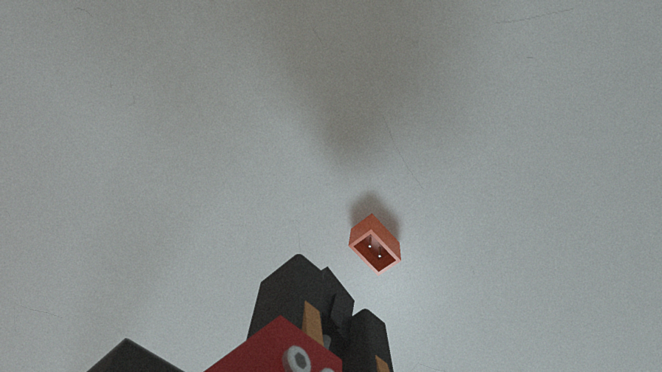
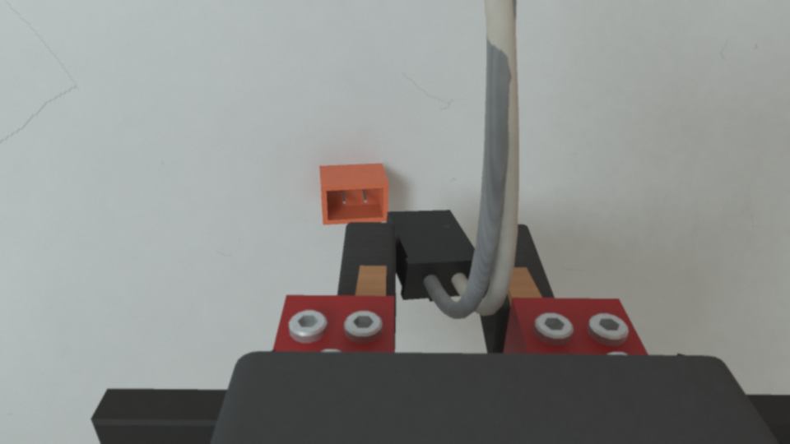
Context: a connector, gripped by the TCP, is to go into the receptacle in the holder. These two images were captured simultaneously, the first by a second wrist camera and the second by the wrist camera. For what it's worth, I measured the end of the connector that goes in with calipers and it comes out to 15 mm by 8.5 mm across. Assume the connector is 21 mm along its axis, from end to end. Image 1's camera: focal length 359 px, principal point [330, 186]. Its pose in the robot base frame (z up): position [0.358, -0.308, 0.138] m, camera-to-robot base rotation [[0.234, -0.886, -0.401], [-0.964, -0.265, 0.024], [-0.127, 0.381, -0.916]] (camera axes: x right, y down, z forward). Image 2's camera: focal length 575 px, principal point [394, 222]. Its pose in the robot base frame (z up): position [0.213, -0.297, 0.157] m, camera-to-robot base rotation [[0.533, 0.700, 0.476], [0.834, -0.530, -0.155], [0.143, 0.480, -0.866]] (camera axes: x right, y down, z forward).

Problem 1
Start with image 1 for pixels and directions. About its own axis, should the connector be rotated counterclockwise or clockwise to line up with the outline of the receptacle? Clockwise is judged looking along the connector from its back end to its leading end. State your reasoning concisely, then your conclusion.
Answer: Across its leading end, its midline runs from [317, 271] to [344, 305]
Matched to the receptacle, that would run from [316, 272] to [346, 304]
So it's rolled about 5° clockwise
Answer: counterclockwise
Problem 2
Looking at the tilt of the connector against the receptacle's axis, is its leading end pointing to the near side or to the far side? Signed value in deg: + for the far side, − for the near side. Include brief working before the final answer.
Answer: If it were straight, the connector would be seen about 39° from end-on
It's seen about 34° from end-on
Its back end leans 39 - 34 = 5° to the near side, so its leading end points to the far side
Answer: 5
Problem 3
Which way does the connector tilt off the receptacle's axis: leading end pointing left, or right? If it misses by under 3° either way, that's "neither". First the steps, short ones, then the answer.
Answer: Leading end at [331, 289]
10 mm back along its center line: [326, 307]
If it were straight, that would be at [327, 310]
The difference has a component of 1.2 px left
At about 3.26 px/mm, that's 1.2 / 3.26 = 0.4 mm
Its back end leans asin(0.4 / 10) = 2° that way, so its leading end points right
Answer: neither
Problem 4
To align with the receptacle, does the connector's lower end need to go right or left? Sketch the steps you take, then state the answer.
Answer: Leading end at [331, 289], receptacle at [374, 253]
Gap along the axis ≈ 28.3 mm
Pushed straight in, it lands at [340, 244]
Its miss has a component of 35.5 px left
Scale that way ≈ 2.49 px/mm
Offset = 35.5 / 2.49 = 14.3 mm
Answer: right
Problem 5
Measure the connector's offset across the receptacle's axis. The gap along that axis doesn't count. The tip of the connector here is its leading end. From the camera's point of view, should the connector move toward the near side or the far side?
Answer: Toward the far side.
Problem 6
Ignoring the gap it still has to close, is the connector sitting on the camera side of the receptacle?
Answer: Yes
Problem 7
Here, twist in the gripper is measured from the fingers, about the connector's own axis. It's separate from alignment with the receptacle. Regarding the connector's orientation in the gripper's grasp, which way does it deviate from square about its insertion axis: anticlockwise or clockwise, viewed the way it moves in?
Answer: Clockwise
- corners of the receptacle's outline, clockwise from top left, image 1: [353, 246], [370, 233], [396, 260], [378, 272]
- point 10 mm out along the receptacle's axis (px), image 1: [374, 268]
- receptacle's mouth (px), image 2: [355, 204]
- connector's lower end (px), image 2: [416, 225]
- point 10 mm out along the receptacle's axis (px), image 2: [358, 221]
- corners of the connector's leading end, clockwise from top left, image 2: [387, 210], [449, 209], [444, 239], [383, 242]
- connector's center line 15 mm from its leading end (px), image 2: [435, 262]
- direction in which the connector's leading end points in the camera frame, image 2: [-0.24, -0.51, 0.82]
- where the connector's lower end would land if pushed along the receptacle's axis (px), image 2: [398, 175]
